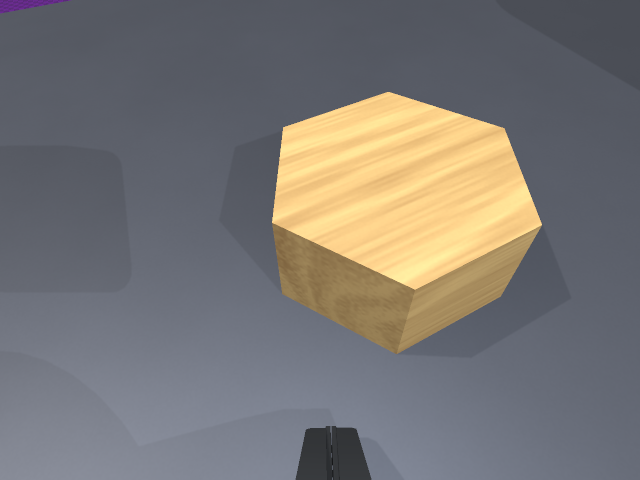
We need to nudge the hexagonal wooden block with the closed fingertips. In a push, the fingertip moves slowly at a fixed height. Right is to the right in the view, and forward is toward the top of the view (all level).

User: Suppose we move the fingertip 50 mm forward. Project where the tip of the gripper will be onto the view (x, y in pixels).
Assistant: (327, 259)

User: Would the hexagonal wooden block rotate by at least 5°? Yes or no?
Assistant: Yes

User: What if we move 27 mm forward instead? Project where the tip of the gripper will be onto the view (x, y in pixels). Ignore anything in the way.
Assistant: (327, 330)
